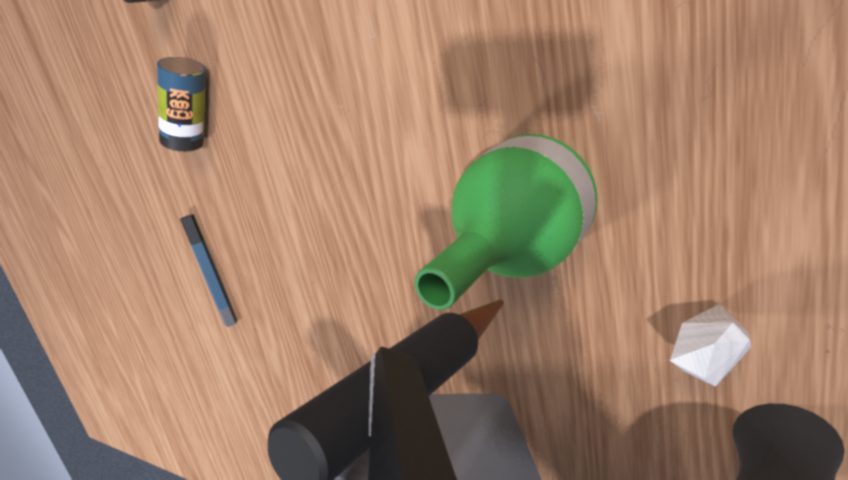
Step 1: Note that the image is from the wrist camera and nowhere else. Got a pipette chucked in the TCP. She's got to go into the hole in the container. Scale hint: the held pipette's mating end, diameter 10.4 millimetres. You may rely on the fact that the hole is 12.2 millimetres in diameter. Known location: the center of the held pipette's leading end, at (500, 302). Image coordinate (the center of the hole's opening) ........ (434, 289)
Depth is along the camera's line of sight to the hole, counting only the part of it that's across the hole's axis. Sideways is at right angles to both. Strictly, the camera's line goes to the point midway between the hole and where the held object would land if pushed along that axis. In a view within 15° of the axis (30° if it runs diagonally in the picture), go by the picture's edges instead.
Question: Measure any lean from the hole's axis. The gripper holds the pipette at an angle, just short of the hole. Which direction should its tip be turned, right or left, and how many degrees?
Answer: Left, 7 degrees
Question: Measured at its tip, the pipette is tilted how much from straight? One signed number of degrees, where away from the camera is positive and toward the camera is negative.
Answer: +9°
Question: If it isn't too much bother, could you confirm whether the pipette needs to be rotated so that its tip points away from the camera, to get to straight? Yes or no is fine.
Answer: No
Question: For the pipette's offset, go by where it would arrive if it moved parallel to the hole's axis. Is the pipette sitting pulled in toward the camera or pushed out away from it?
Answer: Pulled in toward the camera, 17.2 mm.
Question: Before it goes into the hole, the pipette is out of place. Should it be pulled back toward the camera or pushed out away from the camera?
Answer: Pushed out
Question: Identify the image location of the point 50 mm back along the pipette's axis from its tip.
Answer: (413, 369)
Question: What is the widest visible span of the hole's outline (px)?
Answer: 37 px
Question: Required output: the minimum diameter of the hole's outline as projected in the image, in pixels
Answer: 27 px
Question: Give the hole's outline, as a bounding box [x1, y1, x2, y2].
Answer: [418, 273, 450, 306]
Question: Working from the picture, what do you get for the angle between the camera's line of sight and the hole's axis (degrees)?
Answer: 43°
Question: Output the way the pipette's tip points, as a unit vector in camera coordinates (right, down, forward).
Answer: [0.51, -0.21, 0.83]
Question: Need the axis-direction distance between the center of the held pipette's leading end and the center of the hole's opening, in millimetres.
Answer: 2.1 mm
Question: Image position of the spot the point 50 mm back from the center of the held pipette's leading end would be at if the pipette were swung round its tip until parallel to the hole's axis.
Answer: (413, 406)
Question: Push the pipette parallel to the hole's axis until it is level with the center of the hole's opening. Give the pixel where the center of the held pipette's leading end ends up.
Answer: (503, 299)
